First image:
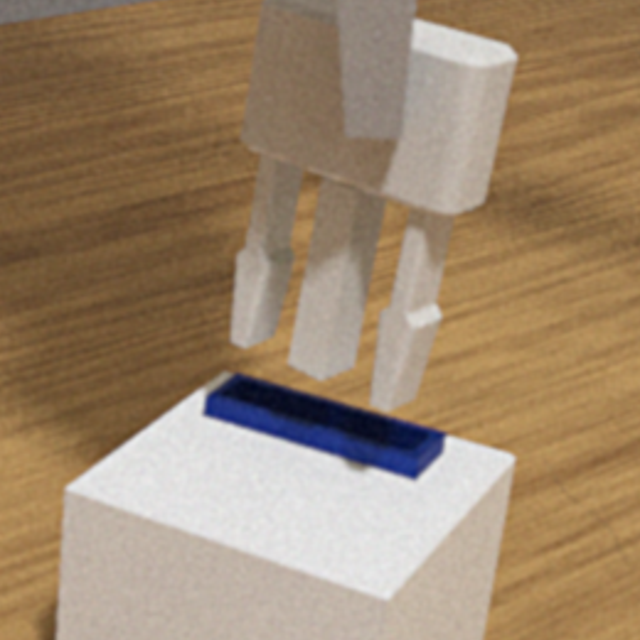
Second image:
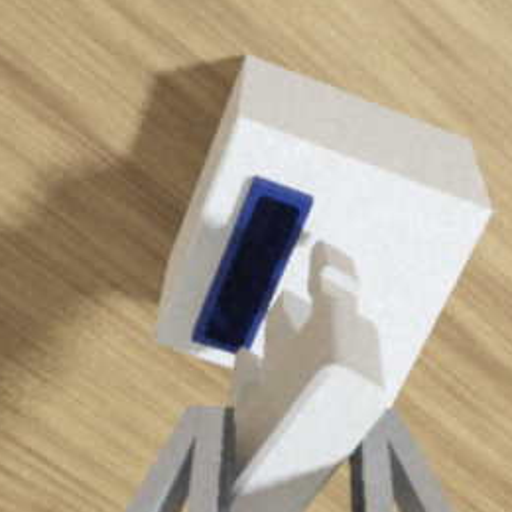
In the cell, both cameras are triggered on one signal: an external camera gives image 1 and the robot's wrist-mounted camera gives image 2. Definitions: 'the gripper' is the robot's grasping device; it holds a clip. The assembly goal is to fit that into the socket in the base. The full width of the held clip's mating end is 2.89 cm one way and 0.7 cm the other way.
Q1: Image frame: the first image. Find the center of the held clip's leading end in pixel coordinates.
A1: (320, 368)
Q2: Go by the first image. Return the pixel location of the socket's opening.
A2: (323, 414)
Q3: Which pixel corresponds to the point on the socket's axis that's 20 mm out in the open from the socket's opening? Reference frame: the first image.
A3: (339, 283)
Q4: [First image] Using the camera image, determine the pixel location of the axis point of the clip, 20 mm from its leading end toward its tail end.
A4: (346, 231)
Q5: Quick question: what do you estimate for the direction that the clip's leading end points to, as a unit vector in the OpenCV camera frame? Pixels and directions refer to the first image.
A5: [-0.08, 0.89, 0.45]
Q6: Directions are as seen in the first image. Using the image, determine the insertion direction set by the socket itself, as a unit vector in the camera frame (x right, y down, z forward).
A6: [-0.02, 0.90, 0.44]
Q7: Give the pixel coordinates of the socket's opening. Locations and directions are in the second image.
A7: (250, 274)
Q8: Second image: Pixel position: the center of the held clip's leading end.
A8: (292, 310)
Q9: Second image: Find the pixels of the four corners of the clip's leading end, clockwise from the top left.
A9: (318, 237), (355, 259), (268, 378), (233, 359)
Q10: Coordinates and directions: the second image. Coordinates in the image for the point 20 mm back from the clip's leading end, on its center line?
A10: (291, 369)
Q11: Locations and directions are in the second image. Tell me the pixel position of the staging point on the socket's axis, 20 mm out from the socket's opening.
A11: (245, 334)
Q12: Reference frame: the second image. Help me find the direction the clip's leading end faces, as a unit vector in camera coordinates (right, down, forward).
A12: [-0.01, -0.47, 0.88]
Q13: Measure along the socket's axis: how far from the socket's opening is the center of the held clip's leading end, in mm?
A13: 10.2 mm
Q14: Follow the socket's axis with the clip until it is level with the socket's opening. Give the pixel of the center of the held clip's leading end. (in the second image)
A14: (293, 280)
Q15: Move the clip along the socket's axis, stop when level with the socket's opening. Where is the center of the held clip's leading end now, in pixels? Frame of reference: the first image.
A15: (312, 435)
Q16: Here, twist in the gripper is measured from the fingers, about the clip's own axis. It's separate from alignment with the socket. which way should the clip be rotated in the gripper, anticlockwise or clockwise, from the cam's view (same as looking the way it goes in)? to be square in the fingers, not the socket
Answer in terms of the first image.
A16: anticlockwise
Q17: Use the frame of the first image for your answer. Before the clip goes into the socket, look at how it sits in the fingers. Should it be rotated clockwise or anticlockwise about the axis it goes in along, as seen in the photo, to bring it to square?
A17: It should be rotated anticlockwise.
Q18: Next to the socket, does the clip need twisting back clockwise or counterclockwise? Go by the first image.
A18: counterclockwise
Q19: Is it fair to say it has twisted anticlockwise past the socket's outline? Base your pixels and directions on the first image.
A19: No
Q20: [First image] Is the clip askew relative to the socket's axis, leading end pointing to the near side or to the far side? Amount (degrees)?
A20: 0.0 degrees
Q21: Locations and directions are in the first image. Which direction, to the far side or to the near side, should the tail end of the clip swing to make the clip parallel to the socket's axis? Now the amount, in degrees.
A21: 0.0 degrees
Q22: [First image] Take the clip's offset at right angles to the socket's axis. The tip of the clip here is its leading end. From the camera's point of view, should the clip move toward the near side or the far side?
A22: Toward the far side.
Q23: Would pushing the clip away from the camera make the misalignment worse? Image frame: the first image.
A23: No
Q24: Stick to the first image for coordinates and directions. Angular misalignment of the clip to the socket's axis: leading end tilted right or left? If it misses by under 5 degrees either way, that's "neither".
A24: neither
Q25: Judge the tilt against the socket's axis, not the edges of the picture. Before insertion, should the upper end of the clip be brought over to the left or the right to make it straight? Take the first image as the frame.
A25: left
